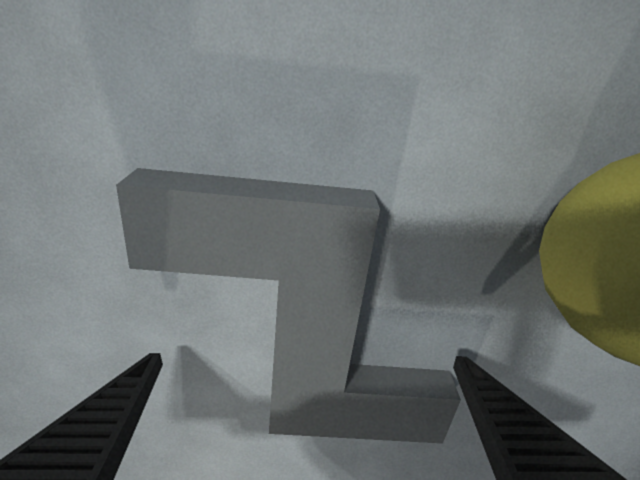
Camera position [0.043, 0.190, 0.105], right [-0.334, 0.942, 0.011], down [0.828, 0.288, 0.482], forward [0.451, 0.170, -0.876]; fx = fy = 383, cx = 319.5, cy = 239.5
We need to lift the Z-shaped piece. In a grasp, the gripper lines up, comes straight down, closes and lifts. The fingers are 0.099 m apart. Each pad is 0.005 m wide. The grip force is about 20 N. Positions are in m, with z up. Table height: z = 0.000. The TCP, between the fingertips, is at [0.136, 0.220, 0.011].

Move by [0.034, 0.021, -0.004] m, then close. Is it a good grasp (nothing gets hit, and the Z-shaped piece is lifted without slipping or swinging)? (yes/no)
no

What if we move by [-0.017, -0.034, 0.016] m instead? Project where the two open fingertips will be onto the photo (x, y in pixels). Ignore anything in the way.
[18, 329] and [392, 334]

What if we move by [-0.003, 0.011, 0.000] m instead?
[195, 360] and [486, 363]

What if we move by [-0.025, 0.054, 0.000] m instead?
[339, 344] and [634, 348]

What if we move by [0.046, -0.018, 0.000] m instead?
[96, 431] and [355, 432]

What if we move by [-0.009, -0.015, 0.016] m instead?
[93, 366] and [441, 369]
